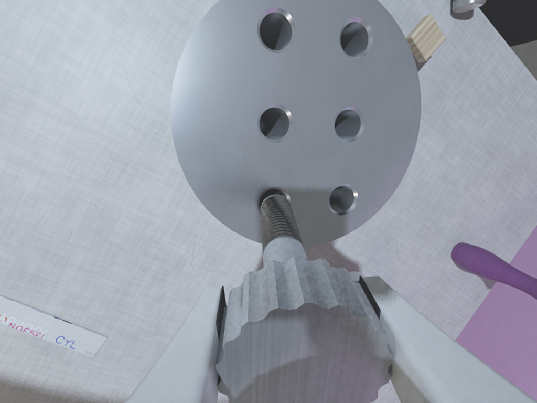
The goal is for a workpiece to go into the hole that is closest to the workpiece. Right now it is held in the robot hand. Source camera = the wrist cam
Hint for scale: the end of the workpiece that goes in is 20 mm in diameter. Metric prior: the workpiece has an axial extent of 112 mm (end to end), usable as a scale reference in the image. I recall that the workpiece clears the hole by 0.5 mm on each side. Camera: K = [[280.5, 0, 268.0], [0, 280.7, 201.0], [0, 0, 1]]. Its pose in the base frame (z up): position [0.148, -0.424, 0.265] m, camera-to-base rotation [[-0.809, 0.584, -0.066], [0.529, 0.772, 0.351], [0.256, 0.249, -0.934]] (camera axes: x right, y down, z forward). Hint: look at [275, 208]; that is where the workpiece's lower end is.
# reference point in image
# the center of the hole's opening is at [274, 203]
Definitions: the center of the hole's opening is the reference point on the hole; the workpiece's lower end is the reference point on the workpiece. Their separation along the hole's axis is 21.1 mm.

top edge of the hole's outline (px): [274, 189]
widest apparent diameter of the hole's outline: 29 px
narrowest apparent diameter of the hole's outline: 27 px
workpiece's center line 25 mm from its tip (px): [279, 226]
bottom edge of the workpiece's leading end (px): [275, 221]
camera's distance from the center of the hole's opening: 20.1 cm
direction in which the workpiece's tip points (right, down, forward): [-0.05, -0.37, 0.93]
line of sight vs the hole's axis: 22°
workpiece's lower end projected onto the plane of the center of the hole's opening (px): [267, 200]
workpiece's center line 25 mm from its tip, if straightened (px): [288, 220]
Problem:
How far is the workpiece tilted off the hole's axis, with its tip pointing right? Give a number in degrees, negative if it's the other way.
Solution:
12
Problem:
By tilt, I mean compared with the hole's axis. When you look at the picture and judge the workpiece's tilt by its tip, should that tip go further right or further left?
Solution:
The tip should go further left.
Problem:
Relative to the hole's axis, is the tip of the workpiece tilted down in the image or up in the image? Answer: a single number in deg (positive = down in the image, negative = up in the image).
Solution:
-7
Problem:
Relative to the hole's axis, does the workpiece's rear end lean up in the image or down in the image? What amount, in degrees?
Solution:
7° down
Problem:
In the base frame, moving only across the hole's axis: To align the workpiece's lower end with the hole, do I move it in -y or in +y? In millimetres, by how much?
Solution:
5.1 mm +y
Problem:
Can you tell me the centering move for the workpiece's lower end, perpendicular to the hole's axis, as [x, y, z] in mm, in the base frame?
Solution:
[-2.5, 5.1, 0.0]
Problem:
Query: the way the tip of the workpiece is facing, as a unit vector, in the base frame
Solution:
[-0.24, 0.01, -0.97]
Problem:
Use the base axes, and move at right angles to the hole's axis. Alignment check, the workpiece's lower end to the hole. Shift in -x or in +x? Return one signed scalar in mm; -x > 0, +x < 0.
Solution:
2.5
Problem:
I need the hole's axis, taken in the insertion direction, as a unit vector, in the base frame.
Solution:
[0.00, 0.00, -1.00]
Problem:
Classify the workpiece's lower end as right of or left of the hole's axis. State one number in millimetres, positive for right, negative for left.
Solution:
-4.9
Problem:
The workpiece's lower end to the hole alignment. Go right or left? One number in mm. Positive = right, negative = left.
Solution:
4.9
